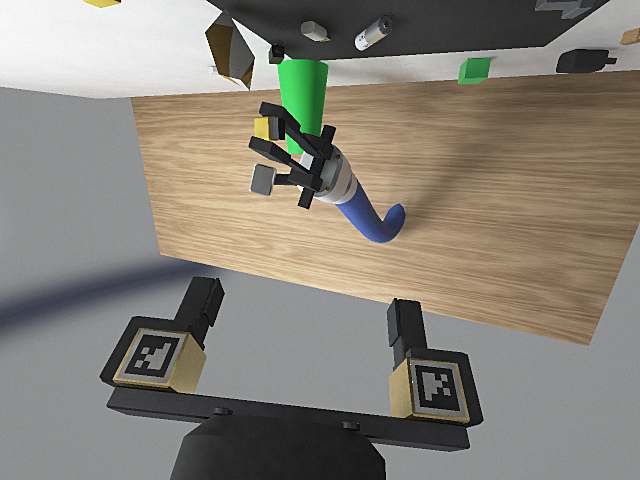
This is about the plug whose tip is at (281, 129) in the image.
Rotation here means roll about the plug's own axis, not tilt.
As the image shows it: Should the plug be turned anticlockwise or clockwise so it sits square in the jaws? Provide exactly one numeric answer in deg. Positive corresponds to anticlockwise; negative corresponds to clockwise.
-22
